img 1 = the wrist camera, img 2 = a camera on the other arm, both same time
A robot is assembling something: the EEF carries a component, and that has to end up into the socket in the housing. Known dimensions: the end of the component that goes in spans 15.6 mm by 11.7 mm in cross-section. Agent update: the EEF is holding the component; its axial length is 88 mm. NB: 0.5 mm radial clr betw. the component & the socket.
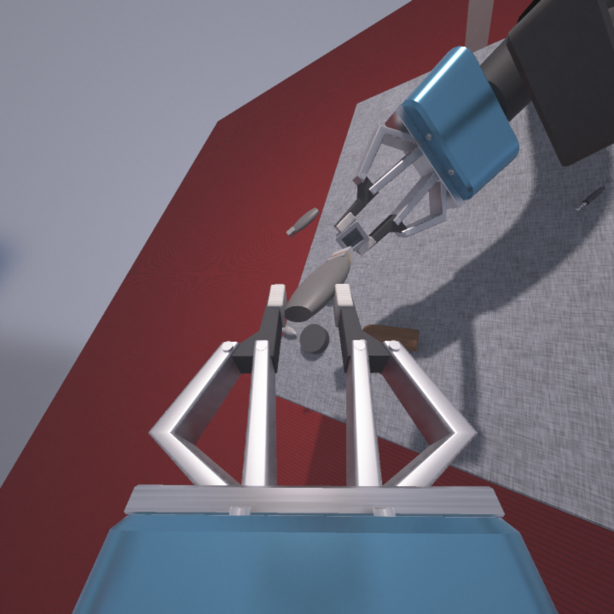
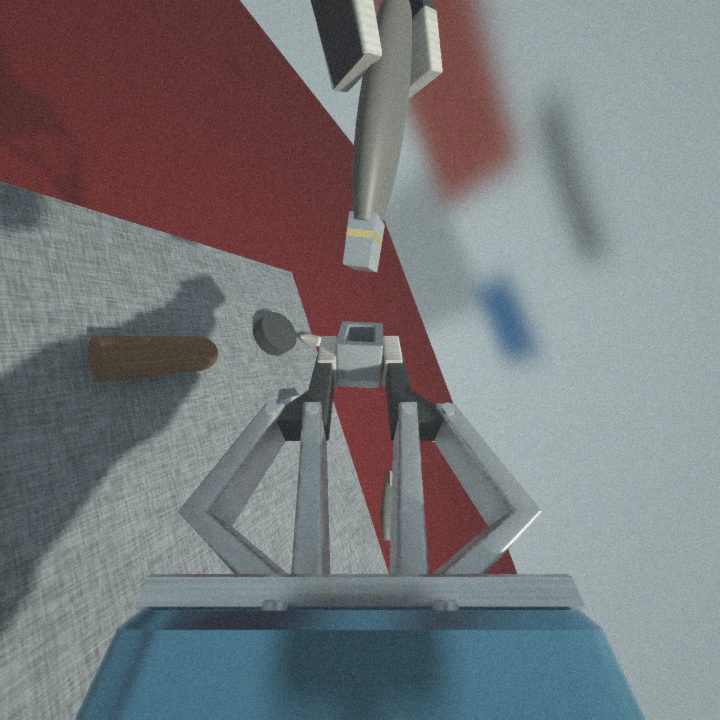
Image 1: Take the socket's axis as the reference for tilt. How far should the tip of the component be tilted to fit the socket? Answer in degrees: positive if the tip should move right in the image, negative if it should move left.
-18°
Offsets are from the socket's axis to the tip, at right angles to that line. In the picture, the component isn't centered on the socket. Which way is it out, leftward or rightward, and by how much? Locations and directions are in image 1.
Leftward, 6.5 mm
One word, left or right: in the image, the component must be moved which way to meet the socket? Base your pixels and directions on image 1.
right
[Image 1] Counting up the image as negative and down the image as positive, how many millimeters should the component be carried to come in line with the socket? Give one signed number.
-7.4 mm
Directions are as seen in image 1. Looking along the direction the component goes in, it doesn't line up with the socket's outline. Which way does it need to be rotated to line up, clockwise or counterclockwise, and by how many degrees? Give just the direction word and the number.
counterclockwise 15
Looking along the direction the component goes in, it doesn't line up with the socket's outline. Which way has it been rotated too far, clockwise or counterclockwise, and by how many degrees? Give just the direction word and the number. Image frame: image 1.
clockwise 15
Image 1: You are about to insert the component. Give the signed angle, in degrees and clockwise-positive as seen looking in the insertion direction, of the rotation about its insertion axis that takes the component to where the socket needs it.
-15°
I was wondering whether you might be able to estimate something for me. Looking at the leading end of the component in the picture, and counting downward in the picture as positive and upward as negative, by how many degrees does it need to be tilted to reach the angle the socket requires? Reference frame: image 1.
+7°
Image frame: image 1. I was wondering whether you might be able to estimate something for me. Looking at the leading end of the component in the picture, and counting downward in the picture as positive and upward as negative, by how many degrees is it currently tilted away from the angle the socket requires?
-7°
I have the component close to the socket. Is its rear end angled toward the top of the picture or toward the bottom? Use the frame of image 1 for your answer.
Bottom
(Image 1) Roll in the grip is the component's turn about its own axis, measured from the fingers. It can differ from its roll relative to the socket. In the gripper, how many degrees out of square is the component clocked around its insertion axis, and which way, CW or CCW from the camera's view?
28° CCW
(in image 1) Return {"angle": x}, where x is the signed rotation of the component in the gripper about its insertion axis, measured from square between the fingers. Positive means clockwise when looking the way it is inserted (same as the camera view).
{"angle": -28}
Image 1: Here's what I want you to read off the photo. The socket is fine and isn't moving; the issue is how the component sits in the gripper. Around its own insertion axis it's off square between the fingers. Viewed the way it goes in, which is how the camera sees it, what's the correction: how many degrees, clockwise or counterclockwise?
28 degrees clockwise
